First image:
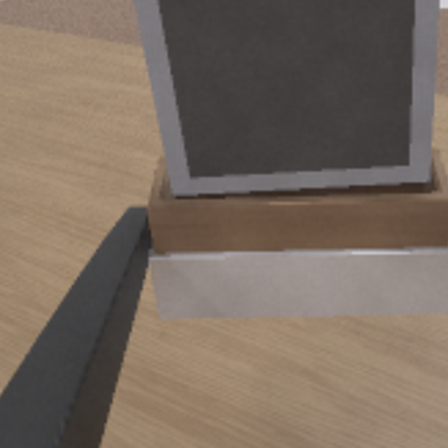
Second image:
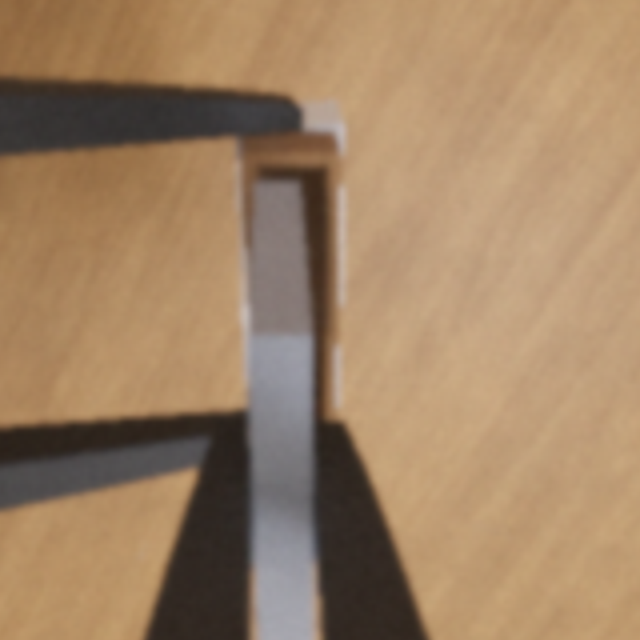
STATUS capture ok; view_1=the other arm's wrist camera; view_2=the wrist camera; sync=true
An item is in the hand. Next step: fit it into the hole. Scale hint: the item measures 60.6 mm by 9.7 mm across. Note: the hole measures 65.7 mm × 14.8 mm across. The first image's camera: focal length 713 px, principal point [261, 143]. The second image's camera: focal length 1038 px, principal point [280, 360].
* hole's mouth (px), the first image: [298, 175]
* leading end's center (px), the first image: [299, 176]
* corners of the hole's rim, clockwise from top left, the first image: [170, 161], [427, 154], [438, 190], [162, 197]
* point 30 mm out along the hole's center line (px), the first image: [295, 66]
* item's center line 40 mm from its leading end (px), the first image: [288, 23]
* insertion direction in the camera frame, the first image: [0.05, 0.83, 0.56]
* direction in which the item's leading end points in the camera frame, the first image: [0.09, 0.82, 0.56]
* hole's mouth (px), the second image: [293, 304]
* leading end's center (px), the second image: [279, 309]
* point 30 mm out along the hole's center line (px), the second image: [297, 367]
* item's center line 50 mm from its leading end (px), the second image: [281, 417]
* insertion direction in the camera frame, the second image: [-0.02, -0.47, 0.88]
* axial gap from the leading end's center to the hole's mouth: 2.1 mm
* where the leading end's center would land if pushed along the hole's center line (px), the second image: [279, 305]
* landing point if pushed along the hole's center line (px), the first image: [299, 183]
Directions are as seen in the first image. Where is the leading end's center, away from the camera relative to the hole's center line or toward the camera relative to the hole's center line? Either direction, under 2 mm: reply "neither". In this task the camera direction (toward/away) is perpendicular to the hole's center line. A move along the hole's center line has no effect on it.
toward
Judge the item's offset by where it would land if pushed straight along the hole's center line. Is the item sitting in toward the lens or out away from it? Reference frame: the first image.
in
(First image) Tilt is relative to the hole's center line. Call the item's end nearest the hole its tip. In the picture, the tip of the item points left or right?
right
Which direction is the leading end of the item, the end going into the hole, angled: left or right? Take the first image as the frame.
right
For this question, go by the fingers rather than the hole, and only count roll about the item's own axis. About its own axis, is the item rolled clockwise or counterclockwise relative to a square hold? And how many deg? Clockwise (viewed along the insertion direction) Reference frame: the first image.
0 degrees
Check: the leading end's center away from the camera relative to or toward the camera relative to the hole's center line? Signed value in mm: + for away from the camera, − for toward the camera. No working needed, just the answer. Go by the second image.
0.1
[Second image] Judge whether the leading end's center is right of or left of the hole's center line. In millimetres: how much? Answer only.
left, 3.2 mm
